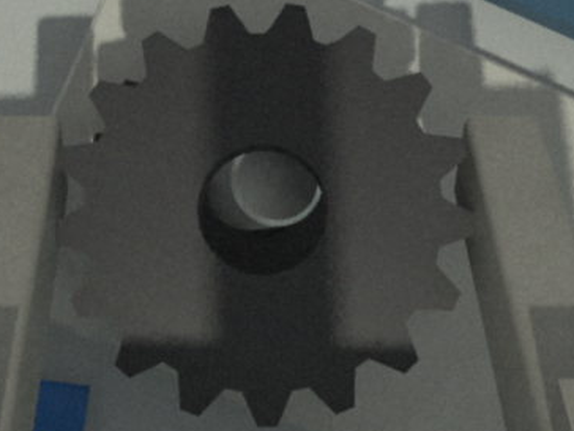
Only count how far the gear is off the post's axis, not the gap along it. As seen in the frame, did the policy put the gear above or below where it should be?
Below
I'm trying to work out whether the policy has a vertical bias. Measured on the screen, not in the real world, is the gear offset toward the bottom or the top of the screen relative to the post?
Bottom
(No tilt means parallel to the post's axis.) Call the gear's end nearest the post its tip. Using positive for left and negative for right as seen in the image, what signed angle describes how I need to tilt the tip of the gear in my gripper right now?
10°
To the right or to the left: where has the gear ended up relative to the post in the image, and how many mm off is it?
To the left, 3.8 mm
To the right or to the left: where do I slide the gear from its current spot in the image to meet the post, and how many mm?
To the right, 3.8 mm
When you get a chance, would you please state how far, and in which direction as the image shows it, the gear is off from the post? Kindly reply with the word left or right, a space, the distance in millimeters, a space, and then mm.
left 3.8 mm
